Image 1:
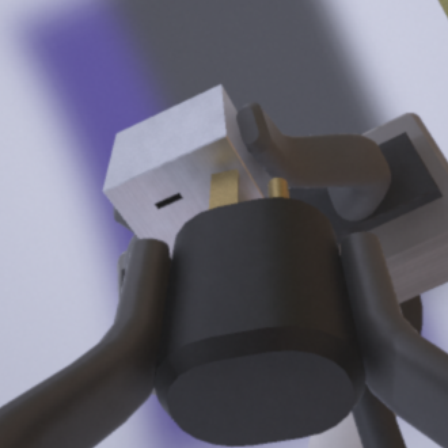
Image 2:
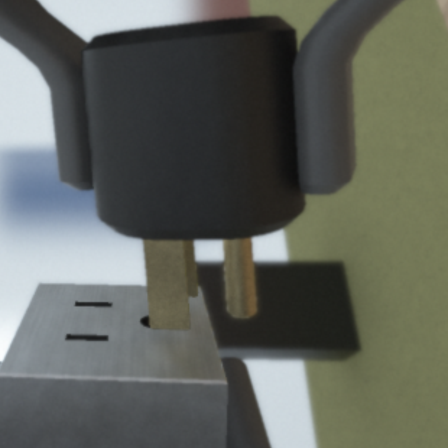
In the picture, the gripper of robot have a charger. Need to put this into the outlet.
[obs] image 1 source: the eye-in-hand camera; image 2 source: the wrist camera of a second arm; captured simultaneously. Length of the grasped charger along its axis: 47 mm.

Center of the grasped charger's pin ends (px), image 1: [253, 189]
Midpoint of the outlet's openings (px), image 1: [200, 210]
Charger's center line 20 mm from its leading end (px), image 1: [255, 257]
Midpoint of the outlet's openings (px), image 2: [120, 320]
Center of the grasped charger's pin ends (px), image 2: [206, 312]
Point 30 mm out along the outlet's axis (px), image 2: [120, 145]
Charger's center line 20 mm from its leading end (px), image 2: [197, 196]
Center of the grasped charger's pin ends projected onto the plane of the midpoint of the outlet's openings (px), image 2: [206, 321]
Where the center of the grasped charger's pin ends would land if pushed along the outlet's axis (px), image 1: [252, 184]
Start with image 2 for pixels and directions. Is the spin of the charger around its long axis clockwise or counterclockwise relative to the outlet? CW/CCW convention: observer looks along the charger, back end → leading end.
Clockwise
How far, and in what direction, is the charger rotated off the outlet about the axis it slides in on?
11 degrees clockwise
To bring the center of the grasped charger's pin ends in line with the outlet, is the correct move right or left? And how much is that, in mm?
14.4 mm left
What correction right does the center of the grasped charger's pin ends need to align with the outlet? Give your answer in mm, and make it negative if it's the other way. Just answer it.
-14.4
